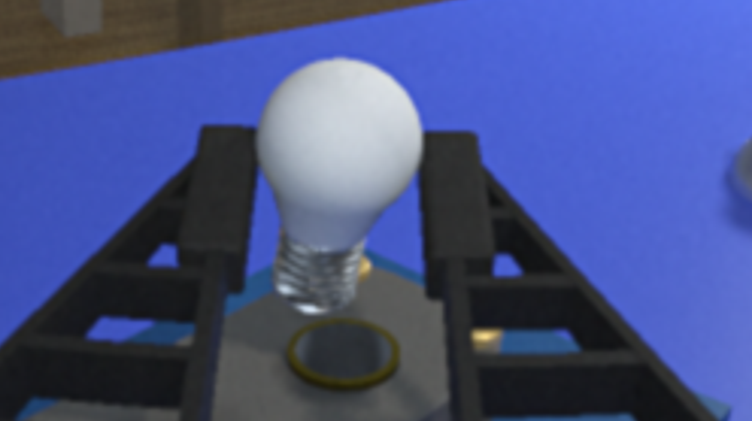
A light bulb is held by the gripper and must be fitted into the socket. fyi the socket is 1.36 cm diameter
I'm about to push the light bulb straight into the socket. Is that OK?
No. Swing the light bulb's rear end 7° left and 9° farther from the camera, pivoting on its bottom. Shift the light bulb 4.6 mm right and 1.3 mm closer to the camera. Then slide it straight in.
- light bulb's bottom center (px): [312, 286]
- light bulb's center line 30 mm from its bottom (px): [344, 111]
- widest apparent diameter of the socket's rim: 95 px
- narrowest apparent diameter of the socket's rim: 55 px
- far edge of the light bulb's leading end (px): [314, 260]
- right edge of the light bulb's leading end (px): [353, 291]
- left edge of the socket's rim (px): [296, 348]
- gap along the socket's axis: 10.0 mm
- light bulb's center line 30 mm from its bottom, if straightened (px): [316, 92]
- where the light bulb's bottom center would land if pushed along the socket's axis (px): [311, 343]
